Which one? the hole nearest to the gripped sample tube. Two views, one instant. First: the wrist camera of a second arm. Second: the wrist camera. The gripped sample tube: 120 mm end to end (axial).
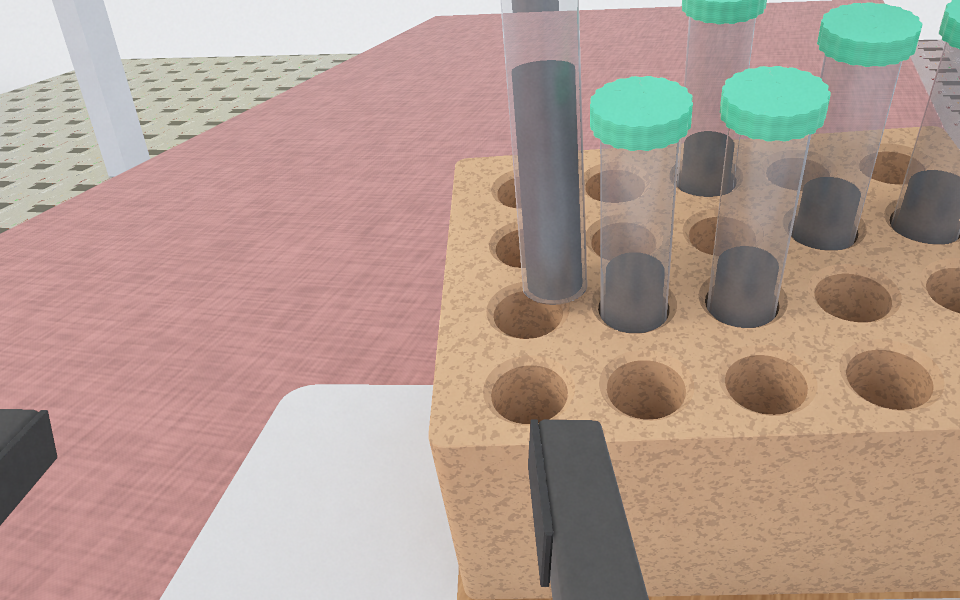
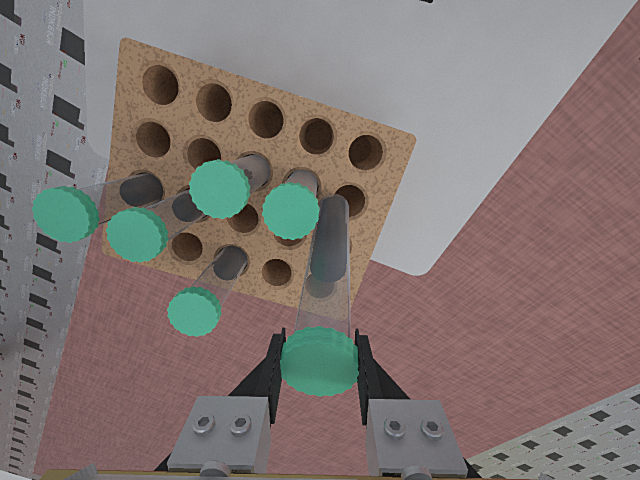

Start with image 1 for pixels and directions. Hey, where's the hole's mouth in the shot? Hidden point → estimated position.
(527, 309)
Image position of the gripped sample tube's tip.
(555, 289)
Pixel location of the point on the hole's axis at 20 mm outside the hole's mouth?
(523, 257)
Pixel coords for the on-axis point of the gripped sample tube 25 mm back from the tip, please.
(550, 214)
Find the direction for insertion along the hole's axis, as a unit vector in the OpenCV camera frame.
[0.10, 0.73, 0.67]
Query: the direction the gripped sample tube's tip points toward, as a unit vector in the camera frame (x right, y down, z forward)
[0.09, 0.85, 0.52]
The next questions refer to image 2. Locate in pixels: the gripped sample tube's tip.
(333, 207)
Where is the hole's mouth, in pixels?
(349, 201)
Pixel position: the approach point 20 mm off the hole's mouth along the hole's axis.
(351, 209)
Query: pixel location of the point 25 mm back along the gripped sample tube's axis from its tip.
(331, 225)
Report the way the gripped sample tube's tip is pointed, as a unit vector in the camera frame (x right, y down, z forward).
[0.07, -0.50, 0.86]
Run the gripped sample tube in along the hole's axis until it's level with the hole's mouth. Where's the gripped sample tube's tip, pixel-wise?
(333, 206)
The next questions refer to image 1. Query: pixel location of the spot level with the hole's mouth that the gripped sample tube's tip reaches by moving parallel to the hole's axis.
(555, 294)
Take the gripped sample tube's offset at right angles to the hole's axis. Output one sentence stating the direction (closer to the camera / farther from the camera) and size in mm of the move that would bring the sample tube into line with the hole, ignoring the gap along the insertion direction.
Move it 5.7 mm closer to the camera.
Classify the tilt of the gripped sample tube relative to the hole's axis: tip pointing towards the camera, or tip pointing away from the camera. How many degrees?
11 degrees towards
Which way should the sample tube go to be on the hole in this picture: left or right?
left
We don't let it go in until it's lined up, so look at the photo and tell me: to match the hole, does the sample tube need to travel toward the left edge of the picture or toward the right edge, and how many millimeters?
Toward the left edge, 8.5 mm
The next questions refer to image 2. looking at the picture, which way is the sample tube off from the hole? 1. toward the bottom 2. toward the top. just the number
1
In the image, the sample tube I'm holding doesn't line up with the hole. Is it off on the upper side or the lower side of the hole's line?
lower
